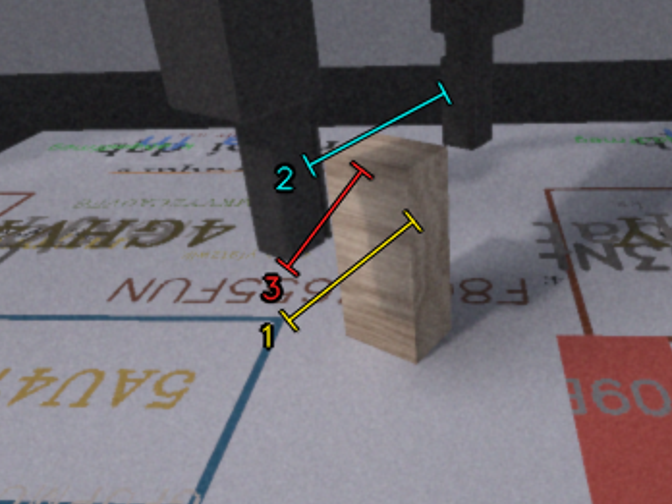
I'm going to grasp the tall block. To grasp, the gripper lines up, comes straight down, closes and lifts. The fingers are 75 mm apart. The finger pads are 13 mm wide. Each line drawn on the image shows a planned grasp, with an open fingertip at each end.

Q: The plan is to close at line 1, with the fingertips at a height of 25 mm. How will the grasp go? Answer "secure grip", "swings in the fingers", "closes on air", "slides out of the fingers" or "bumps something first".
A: secure grip
